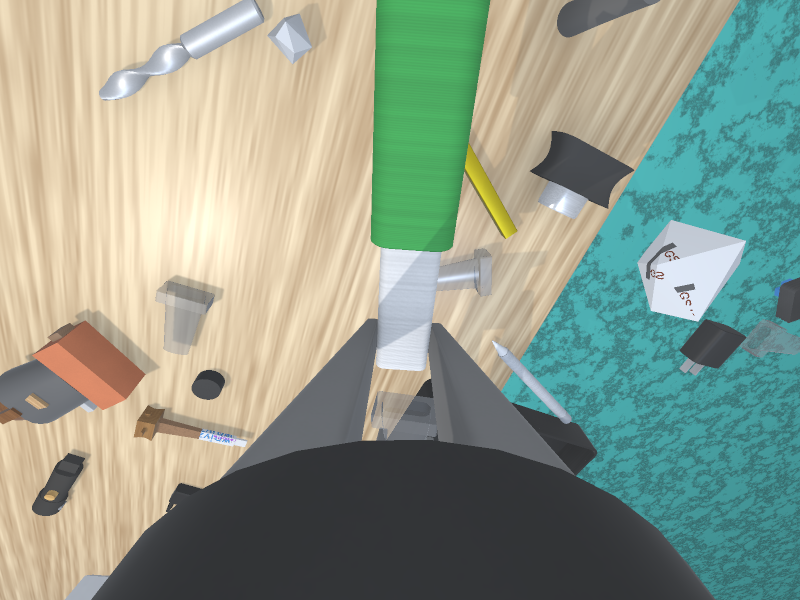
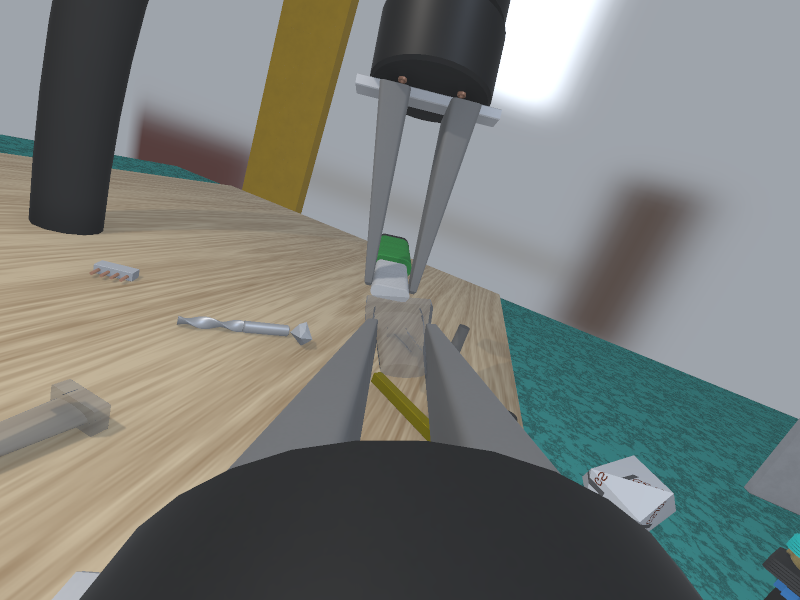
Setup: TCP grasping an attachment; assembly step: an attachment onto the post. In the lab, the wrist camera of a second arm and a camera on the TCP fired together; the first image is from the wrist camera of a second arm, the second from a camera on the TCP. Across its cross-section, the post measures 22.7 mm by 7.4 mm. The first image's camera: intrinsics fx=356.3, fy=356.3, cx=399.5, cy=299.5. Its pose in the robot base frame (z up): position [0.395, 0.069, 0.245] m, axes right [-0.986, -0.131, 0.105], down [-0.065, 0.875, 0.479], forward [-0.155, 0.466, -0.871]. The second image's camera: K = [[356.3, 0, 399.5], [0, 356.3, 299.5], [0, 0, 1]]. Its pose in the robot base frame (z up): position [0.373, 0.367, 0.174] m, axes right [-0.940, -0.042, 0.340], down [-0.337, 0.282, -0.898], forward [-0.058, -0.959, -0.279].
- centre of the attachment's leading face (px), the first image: (406, 406)
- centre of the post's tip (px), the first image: (401, 364)
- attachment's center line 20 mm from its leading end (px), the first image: (404, 433)
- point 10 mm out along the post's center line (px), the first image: (399, 380)
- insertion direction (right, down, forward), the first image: [0.07, -0.85, -0.52]
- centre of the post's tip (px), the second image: (389, 293)
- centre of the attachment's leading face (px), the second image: (397, 312)
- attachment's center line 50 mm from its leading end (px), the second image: (402, 365)
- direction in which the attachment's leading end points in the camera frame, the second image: [-0.04, -0.37, 0.93]
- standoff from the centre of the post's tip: 26.9 mm
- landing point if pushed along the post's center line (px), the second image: (397, 294)
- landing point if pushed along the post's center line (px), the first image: (410, 365)
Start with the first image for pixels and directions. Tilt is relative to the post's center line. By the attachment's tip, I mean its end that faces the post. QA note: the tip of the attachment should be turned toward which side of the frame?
Right
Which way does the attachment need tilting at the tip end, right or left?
Right
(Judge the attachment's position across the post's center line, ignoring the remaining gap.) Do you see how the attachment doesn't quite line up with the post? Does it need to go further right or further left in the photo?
It needs to go further left.
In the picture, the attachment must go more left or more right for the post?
More left
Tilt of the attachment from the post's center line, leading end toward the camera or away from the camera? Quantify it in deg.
toward, 0.5 degrees
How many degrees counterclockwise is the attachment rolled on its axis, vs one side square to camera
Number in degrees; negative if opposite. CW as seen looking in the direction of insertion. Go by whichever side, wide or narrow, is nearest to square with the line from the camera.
5.8
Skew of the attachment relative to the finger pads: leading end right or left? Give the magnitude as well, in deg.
left, 3.6 degrees
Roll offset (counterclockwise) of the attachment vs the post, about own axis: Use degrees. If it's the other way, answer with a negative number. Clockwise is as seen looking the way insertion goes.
7.3
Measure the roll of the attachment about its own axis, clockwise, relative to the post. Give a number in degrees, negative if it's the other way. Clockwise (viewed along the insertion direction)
-7.3
